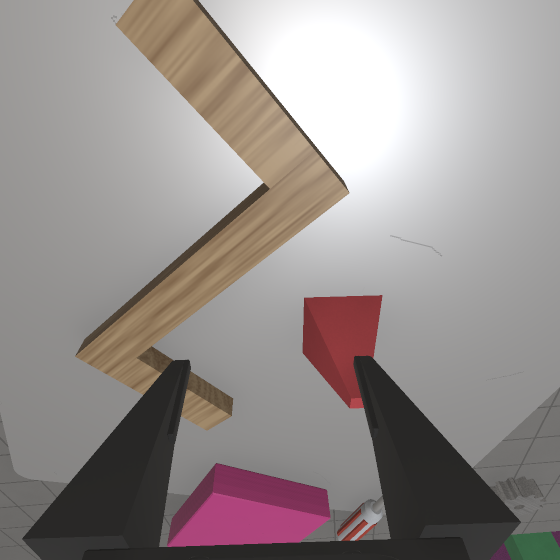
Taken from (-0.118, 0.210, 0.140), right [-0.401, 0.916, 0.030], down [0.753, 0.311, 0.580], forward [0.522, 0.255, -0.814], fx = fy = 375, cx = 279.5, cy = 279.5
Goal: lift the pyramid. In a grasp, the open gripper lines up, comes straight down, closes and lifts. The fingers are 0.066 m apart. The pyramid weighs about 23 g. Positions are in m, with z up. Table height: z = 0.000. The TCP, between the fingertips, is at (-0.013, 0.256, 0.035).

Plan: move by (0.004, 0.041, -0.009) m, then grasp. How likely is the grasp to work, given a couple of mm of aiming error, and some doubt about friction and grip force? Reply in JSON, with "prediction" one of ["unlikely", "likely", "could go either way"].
{"prediction": "likely"}

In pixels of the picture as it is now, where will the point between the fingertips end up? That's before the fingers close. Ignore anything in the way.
(351, 375)

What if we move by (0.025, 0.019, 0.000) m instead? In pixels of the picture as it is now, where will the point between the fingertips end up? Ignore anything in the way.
(288, 407)
